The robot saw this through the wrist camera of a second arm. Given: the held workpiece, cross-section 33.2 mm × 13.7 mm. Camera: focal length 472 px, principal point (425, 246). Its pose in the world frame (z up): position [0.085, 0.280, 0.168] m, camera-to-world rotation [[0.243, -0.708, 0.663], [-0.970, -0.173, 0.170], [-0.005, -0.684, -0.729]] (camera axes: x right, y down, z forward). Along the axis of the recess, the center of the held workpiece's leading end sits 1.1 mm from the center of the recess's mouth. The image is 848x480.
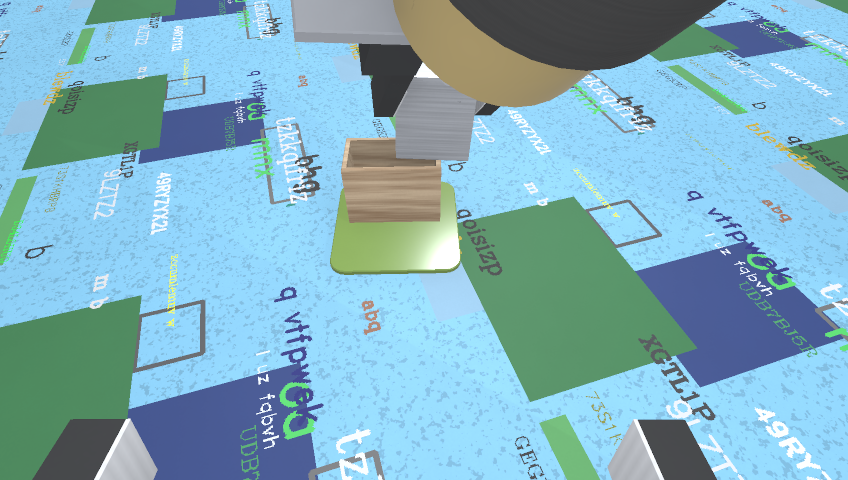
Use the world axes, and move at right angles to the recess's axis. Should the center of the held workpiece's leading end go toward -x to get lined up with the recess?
yes
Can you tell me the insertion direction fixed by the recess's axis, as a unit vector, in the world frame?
[0.00, 0.00, -1.00]
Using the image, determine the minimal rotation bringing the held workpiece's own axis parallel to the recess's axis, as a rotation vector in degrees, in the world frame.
[-3, 1, 0]
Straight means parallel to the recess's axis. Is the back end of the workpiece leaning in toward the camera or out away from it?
toward
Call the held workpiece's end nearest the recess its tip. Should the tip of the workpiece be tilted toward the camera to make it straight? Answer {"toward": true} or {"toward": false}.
{"toward": true}
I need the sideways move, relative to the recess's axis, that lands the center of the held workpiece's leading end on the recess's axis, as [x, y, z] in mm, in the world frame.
[-3.9, 18.5, 0.0]
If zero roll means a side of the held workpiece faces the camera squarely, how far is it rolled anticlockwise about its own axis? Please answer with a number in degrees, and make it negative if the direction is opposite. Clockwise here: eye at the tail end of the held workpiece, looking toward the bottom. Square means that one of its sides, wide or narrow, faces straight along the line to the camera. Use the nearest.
2
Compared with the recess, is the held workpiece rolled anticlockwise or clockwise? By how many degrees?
2° clockwise
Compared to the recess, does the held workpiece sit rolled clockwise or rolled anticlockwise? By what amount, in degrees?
2° clockwise
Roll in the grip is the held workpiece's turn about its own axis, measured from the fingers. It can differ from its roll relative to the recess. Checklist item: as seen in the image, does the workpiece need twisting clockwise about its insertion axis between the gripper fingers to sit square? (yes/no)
No
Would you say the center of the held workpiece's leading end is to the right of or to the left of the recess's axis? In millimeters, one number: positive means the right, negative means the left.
19
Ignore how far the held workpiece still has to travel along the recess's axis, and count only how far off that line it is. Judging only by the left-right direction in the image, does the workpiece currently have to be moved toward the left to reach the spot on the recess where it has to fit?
Yes
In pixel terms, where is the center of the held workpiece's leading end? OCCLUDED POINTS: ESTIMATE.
(432, 151)
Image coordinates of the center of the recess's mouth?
(391, 152)
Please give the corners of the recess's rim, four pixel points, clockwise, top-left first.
(350, 140), (434, 139), (436, 166), (346, 167)
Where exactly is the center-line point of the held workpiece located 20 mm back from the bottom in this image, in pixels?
(434, 114)
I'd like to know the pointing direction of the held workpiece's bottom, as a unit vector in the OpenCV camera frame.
[-0.04, 0.66, 0.75]
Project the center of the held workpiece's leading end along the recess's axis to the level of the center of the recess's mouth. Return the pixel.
(432, 153)
